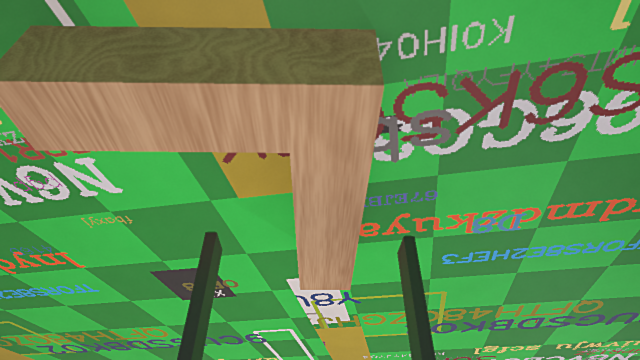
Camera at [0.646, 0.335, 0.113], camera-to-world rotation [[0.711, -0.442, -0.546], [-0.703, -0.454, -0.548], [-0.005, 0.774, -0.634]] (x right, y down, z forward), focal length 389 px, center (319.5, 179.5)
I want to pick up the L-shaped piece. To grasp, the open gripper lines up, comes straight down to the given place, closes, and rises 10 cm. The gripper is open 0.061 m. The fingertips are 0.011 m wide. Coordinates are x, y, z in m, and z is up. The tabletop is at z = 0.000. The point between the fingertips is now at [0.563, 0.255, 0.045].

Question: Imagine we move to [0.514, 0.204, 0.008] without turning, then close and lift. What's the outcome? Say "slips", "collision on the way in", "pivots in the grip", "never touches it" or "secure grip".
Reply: secure grip

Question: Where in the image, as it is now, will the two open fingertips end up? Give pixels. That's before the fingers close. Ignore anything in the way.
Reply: [260, 246] and [373, 248]

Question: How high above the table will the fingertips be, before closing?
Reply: 0.008 m
